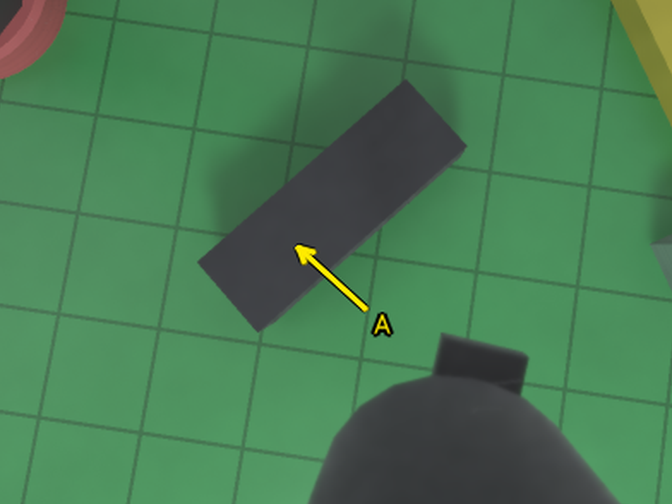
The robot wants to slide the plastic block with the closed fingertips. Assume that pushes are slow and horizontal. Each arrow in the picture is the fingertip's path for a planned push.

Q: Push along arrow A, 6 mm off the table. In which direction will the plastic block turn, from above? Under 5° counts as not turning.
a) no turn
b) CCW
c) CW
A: c
